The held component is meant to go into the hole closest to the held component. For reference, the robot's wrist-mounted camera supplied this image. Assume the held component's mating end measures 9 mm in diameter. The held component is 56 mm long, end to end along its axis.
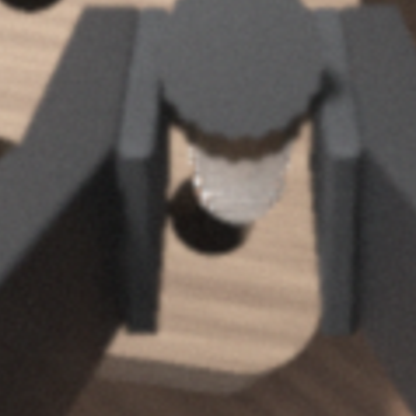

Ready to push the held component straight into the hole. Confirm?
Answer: No. Swing the held component's upper end 7° to the right and 4° toward the top of the picture, pivoting on its tip. Move the held component 2 mm toward the top of the picture. Then push it straight in.

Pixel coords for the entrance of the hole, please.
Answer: (212, 213)

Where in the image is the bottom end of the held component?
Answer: (240, 178)

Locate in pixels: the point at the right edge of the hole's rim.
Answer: (256, 214)

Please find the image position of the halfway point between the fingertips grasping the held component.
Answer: (240, 89)

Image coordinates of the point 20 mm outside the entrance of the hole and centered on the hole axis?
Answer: (232, 176)

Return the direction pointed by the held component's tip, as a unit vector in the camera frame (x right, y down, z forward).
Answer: [0.00, 0.17, 0.99]

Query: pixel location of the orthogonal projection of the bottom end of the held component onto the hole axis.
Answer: (241, 159)

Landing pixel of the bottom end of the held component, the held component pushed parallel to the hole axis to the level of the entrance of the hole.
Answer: (211, 229)
